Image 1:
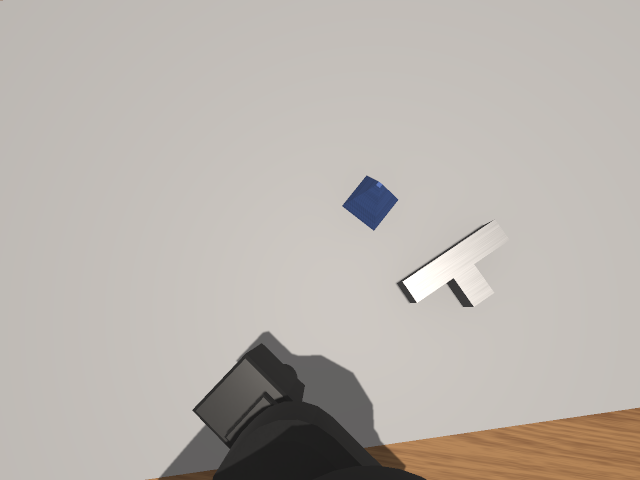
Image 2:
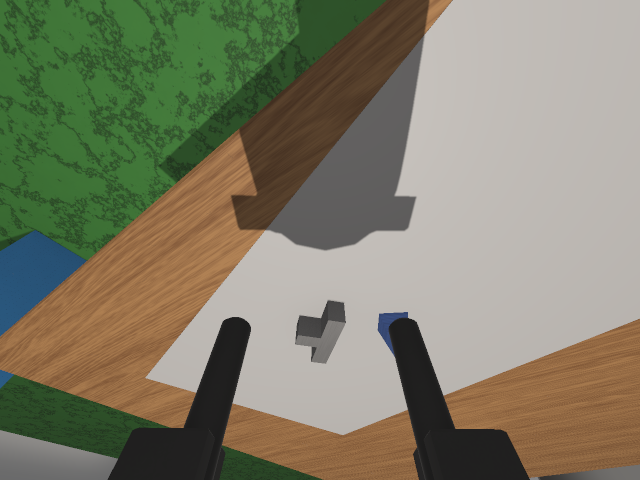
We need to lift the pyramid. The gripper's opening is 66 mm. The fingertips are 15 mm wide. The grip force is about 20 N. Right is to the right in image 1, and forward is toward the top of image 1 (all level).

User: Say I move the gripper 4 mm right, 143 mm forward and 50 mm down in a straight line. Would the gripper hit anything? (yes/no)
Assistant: no
